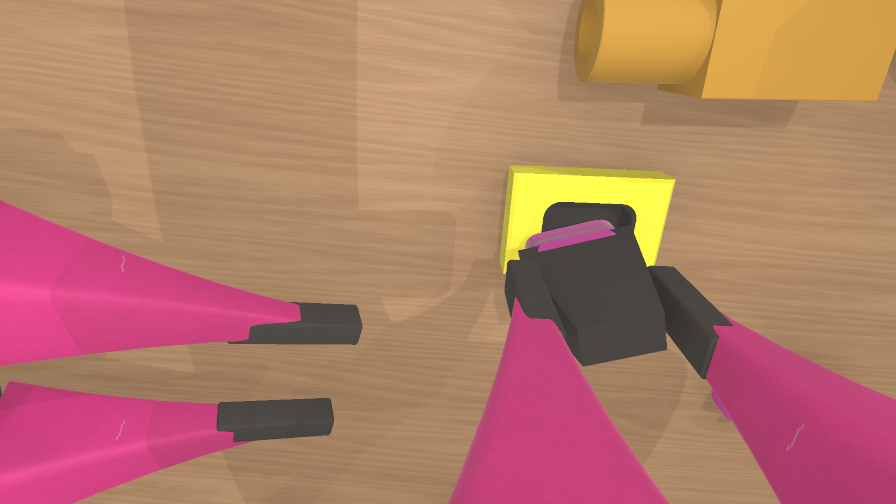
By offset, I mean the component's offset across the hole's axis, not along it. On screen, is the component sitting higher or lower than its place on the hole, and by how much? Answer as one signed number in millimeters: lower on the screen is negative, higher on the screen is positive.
-3.9 mm
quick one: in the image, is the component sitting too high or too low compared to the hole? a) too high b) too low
b
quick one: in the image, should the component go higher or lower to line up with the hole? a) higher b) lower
a
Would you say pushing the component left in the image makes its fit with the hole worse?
Yes
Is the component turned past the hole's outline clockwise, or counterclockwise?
counterclockwise
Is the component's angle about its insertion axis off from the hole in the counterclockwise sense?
Yes.
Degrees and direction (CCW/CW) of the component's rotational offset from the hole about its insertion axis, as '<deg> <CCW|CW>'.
17 CCW
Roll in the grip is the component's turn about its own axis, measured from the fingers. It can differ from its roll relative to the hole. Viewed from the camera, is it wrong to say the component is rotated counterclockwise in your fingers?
No
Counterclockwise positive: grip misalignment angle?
+17°
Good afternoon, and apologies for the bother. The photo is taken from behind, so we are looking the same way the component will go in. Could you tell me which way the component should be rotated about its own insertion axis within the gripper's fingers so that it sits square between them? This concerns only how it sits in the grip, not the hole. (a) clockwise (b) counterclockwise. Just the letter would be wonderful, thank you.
a
